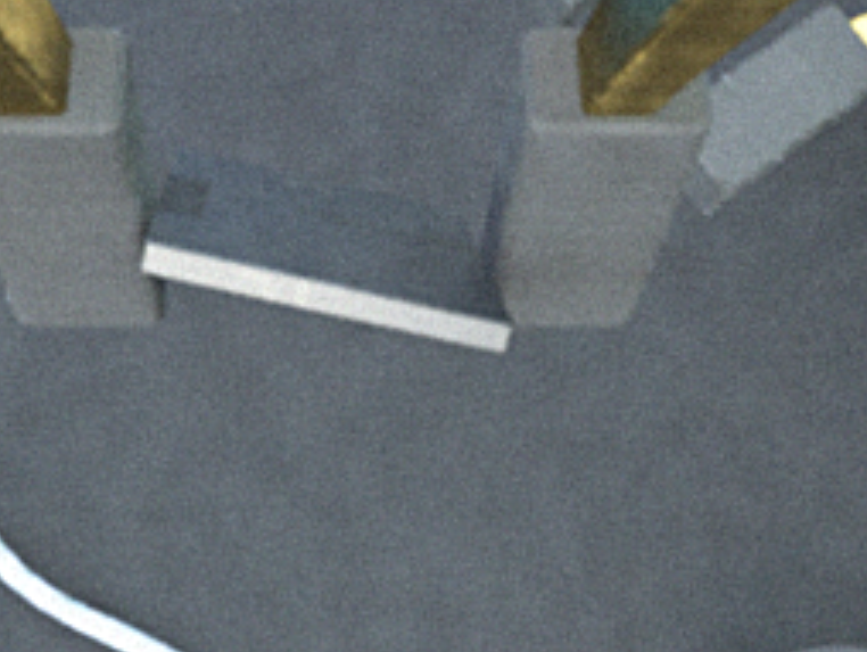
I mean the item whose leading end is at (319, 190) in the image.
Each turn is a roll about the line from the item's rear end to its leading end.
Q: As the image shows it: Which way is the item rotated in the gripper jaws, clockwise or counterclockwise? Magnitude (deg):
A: Clockwise, 13.6°

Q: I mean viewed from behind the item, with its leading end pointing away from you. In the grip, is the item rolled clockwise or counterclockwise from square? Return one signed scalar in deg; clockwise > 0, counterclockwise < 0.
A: +13.6

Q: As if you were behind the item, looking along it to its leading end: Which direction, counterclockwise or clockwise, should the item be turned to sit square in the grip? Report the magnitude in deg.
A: Counterclockwise, 13.6°
